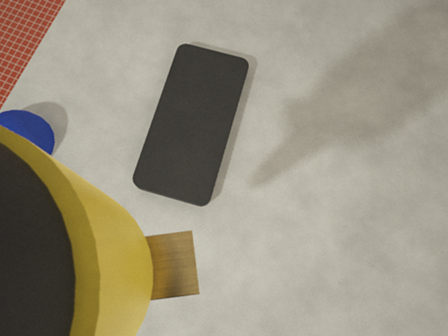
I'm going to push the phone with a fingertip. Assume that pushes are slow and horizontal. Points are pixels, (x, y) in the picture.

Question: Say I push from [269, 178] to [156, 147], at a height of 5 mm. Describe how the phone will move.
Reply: It slides, and turns clockwise by about 40° (seen from above).
